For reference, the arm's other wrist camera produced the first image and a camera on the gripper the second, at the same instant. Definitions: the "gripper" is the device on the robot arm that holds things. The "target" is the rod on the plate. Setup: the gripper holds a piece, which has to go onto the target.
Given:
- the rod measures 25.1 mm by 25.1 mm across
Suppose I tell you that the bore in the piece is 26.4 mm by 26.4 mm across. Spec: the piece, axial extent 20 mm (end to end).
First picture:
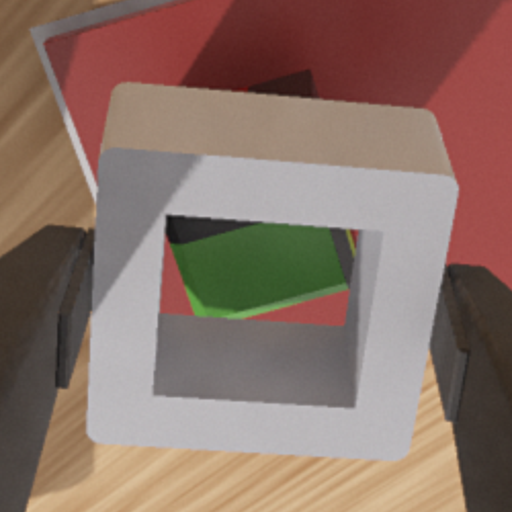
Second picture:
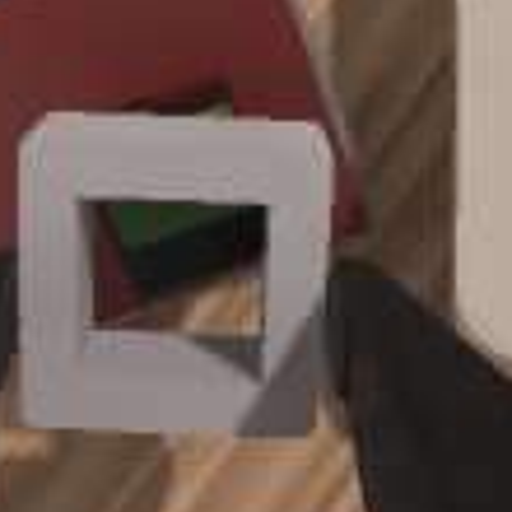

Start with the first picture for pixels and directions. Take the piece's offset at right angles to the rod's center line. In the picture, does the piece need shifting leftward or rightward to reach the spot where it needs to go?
It needs shifting leftward.
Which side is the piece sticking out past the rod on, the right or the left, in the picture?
right
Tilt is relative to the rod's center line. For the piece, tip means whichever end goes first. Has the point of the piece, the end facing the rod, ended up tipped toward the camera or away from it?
Toward the camera
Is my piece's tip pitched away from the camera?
No.
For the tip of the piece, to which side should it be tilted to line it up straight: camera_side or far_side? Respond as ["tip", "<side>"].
["tip", "far_side"]
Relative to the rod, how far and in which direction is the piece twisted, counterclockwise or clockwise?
It's twisted 23° clockwise.
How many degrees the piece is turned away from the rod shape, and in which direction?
23° clockwise
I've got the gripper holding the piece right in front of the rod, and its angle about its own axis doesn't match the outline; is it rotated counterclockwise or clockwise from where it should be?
It's rotated 23° clockwise from where it should be.
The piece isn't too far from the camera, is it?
No, it isn't.
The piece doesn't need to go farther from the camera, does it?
Yes, it does.
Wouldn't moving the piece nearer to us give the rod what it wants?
No
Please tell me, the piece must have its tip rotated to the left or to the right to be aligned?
To the right.
